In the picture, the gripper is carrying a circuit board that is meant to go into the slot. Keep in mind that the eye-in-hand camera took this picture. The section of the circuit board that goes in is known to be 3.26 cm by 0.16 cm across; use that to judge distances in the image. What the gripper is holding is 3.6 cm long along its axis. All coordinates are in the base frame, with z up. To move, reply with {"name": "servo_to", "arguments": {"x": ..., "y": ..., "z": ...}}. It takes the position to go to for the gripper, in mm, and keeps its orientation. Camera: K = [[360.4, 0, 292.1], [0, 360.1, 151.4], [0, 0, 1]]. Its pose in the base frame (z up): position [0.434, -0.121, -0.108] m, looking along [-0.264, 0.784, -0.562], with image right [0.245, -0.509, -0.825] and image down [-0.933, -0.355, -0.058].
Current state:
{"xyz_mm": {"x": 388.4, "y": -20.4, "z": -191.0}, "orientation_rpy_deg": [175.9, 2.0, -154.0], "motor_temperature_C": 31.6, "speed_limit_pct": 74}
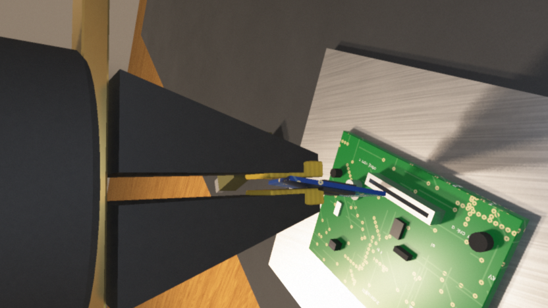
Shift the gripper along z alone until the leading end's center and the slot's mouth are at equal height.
{"name": "servo_to", "arguments": {"x": 388.4, "y": -20.4, "z": -206.8}}
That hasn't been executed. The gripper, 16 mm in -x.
{"name": "servo_to", "arguments": {"x": 372.4, "y": -20.4, "z": -191.0}}
